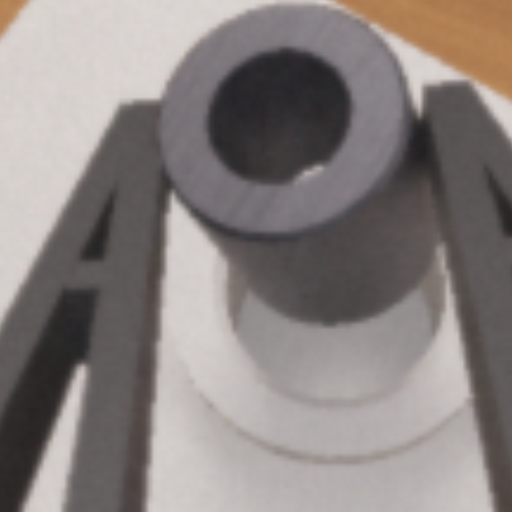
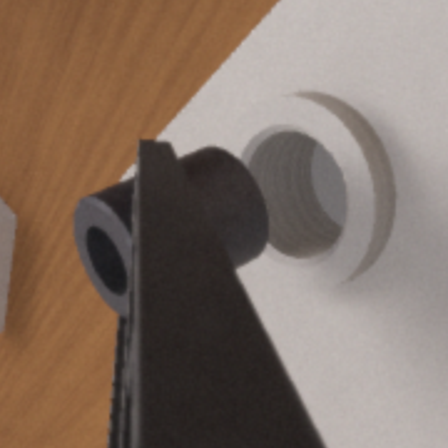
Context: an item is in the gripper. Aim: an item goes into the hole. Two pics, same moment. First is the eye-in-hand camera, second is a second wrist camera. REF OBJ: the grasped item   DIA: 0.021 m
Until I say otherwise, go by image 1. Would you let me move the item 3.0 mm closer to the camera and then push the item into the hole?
No. Tilt the item's back end 11° right, pivoting on its leading end. Then make that move, and guide it straight in.
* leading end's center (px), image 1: x=334, y=220
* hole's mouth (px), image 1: x=335, y=286
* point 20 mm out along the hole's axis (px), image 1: x=336, y=224
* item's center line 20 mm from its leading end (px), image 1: x=290, y=137
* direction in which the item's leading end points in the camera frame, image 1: [0.24, 0.34, 0.91]
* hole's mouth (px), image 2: x=287, y=197
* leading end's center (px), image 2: x=225, y=205
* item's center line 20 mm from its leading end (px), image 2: x=129, y=250
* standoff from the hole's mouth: 12.4 mm
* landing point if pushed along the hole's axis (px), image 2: x=275, y=190
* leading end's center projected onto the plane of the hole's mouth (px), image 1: x=333, y=259

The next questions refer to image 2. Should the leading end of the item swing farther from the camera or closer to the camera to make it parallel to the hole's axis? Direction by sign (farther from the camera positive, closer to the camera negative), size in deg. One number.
8

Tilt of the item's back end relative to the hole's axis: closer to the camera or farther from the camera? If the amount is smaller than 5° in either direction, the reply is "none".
farther
